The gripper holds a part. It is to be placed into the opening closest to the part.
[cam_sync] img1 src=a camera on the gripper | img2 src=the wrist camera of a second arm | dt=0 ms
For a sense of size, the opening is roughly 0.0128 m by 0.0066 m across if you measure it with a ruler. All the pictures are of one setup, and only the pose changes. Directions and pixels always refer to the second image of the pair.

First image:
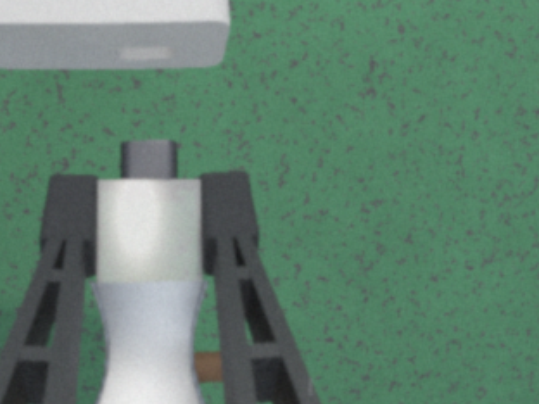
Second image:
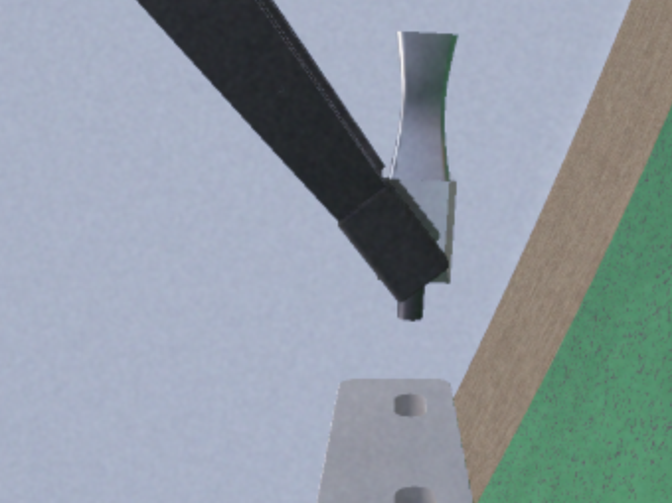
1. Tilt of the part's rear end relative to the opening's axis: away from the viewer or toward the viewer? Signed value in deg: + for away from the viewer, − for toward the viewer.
0
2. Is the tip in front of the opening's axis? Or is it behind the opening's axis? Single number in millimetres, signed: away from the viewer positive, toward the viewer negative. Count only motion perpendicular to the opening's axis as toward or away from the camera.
0
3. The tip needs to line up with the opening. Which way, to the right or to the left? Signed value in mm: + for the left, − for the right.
0
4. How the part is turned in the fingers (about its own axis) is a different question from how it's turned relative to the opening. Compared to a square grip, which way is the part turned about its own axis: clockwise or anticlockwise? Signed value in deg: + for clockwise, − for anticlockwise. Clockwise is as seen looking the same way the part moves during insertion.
0
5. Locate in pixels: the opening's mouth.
(410, 404)
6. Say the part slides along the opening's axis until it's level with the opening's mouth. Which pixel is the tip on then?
(409, 404)
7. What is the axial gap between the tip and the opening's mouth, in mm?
20 mm

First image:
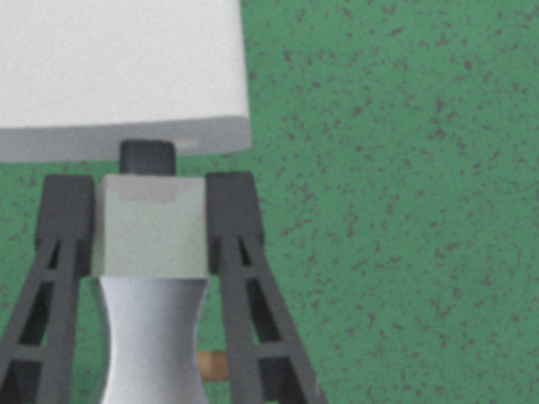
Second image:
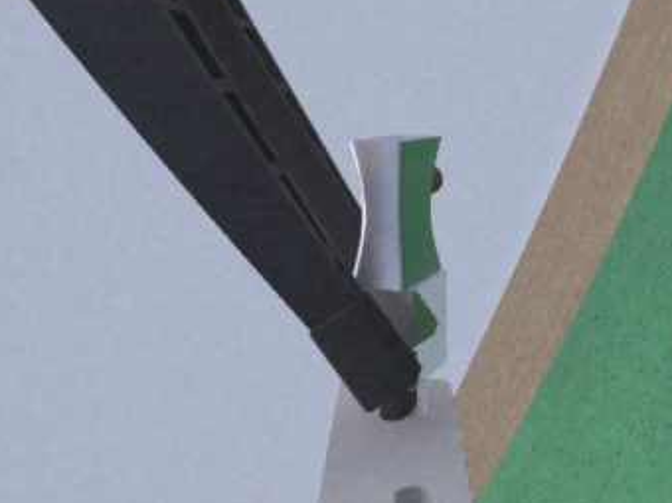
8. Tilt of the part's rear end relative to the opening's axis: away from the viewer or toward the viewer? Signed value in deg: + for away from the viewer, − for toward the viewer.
0
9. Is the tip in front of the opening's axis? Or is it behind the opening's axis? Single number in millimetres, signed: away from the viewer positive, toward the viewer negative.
-4
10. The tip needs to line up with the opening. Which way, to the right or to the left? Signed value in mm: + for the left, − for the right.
-2
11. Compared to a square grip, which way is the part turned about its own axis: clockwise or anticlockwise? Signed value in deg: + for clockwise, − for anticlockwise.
14
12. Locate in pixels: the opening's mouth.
(410, 404)
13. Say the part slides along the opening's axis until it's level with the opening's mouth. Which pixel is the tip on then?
(398, 412)
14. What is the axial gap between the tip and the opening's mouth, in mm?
0 mm
